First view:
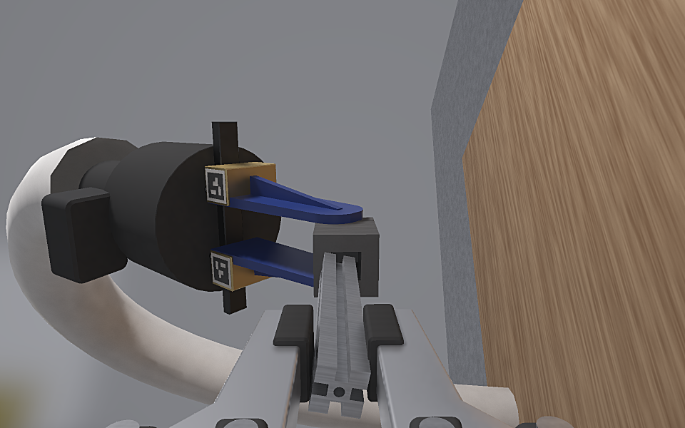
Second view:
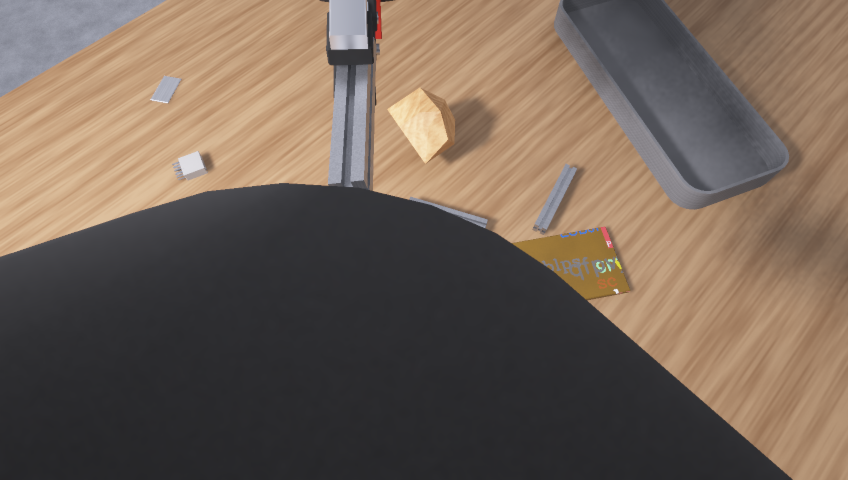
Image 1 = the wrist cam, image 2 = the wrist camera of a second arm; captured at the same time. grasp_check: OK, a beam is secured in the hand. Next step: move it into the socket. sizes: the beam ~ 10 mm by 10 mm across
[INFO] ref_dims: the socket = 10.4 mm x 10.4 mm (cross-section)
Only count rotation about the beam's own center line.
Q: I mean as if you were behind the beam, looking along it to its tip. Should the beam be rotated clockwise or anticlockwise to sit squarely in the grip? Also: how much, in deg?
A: anticlockwise, 11°
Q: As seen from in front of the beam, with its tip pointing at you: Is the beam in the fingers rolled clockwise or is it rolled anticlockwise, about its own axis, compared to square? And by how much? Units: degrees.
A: anticlockwise, 11°
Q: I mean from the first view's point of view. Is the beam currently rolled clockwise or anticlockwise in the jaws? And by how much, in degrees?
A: clockwise, 11°
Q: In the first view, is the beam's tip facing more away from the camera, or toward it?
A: away
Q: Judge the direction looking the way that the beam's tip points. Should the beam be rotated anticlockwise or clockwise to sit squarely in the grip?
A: anticlockwise
